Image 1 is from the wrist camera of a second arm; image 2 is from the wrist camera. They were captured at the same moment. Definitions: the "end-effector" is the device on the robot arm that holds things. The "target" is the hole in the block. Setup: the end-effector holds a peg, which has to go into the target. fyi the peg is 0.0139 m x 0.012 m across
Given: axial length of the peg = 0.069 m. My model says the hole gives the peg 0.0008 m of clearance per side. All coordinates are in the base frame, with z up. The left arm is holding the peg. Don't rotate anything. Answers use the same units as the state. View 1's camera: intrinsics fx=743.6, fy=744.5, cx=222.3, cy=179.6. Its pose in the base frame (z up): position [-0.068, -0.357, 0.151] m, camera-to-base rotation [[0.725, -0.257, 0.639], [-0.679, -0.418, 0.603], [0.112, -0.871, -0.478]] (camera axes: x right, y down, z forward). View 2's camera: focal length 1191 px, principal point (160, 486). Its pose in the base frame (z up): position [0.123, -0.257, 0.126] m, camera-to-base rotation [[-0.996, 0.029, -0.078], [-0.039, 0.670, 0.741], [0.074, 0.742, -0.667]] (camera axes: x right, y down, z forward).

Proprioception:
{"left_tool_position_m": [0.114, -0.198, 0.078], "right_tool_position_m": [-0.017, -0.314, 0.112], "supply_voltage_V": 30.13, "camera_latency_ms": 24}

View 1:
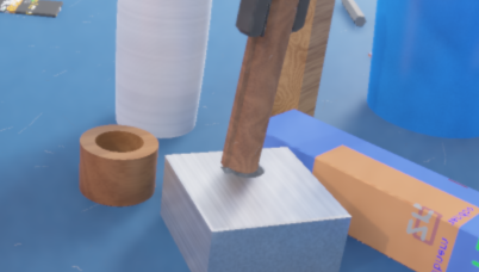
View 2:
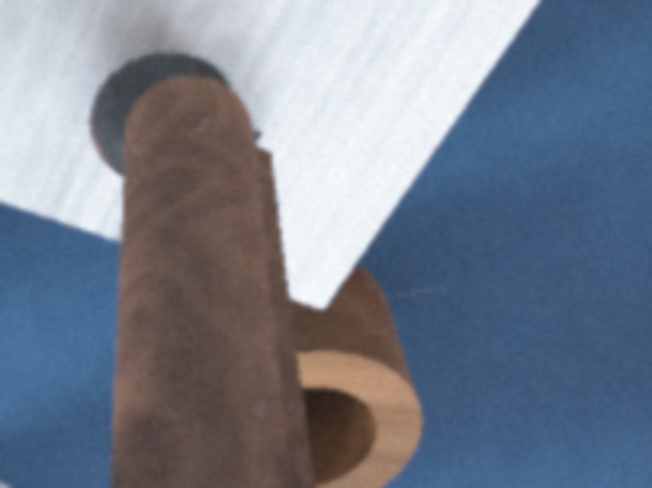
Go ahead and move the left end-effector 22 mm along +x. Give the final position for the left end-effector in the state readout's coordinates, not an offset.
[0.136, -0.198, 0.078]
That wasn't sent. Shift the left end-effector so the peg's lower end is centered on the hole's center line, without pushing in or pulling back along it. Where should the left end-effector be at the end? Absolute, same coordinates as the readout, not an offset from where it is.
[0.116, -0.198, 0.078]
